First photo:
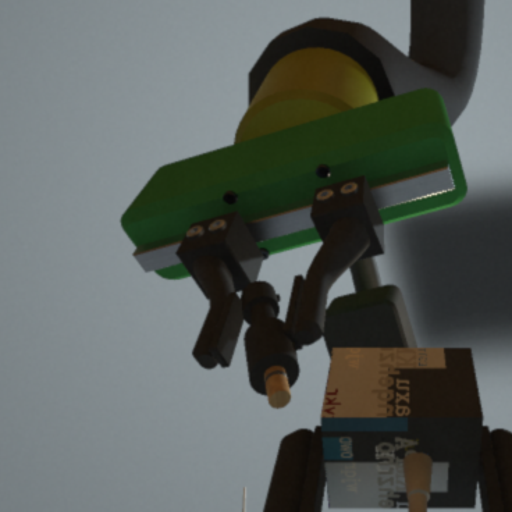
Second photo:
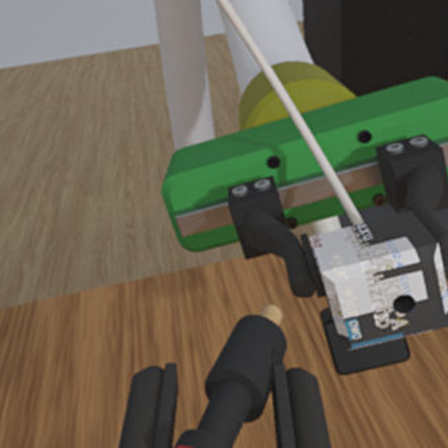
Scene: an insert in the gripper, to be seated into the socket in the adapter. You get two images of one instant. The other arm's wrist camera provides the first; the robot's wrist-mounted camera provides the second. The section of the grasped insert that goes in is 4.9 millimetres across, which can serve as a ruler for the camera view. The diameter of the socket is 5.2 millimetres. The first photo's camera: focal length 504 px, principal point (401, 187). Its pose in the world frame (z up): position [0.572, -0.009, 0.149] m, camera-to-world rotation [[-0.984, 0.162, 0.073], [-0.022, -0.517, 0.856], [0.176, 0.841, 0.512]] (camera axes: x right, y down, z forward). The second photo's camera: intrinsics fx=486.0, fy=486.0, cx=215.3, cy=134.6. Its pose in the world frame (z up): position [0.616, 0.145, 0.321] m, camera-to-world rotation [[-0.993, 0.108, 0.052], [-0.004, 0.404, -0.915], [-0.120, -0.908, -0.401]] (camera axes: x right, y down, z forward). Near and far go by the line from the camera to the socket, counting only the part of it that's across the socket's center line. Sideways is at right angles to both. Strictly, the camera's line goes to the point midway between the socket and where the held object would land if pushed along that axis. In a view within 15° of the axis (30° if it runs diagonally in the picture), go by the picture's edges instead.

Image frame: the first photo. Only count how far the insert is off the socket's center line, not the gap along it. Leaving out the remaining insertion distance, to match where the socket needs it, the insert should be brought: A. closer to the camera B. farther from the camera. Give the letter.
A
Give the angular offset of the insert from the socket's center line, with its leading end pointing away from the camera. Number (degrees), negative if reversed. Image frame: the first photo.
-8.3
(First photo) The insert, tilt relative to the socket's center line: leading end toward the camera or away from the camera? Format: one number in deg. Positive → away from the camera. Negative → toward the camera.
-8.3
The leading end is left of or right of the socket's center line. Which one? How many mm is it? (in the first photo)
Left, 28 mm
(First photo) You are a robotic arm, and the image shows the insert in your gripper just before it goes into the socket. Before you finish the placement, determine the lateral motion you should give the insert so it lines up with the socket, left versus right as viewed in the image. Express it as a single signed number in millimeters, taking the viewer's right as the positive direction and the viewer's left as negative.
+28 mm
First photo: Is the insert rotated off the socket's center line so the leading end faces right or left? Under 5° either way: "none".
Right
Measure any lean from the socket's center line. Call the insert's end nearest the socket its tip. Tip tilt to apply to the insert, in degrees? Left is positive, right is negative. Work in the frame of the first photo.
+19.8°
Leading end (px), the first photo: (280, 399)
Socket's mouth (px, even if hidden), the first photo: (414, 381)
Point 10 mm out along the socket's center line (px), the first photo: (413, 347)
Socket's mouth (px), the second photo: (403, 304)
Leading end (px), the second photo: (271, 313)
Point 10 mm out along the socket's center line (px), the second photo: (420, 333)
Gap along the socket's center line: 3 mm
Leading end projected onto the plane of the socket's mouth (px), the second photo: (270, 305)
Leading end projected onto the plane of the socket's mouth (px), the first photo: (277, 410)
